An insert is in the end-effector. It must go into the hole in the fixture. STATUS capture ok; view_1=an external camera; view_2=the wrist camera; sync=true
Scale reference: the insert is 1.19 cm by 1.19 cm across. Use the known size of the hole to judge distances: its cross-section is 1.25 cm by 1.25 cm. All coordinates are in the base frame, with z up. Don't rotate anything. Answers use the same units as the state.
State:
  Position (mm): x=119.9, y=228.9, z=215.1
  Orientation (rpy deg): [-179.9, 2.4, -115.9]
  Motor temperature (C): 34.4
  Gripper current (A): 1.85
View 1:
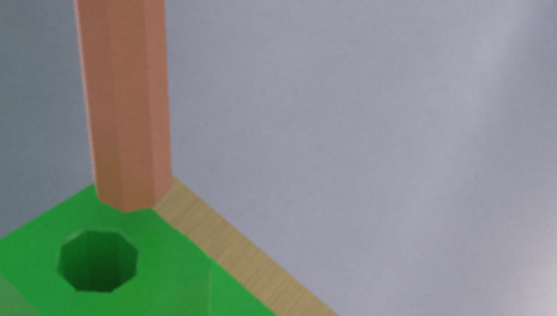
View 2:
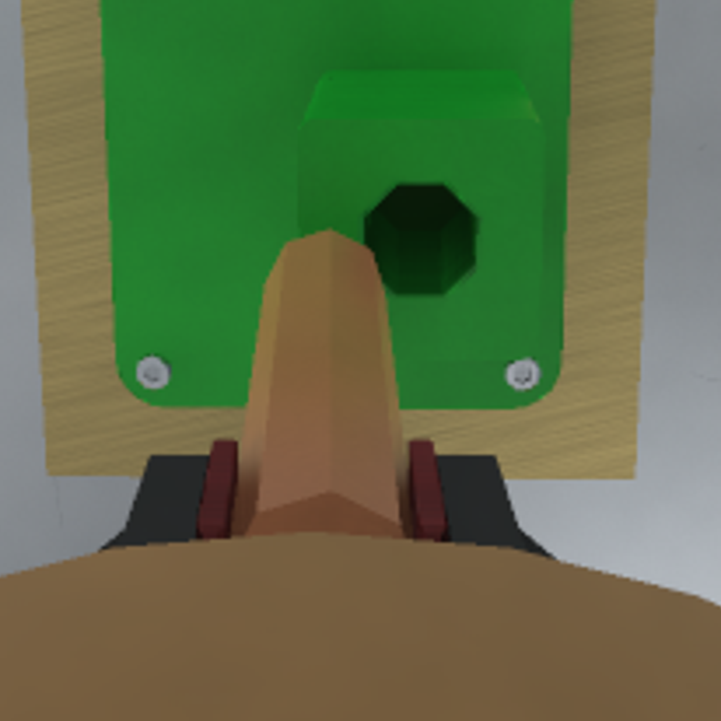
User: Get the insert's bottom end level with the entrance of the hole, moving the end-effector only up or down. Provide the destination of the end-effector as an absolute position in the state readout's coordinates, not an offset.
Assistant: x=119.9, y=228.9, z=207.1

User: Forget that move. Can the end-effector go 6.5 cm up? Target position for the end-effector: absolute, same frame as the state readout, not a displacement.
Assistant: x=119.9, y=228.9, z=280.1
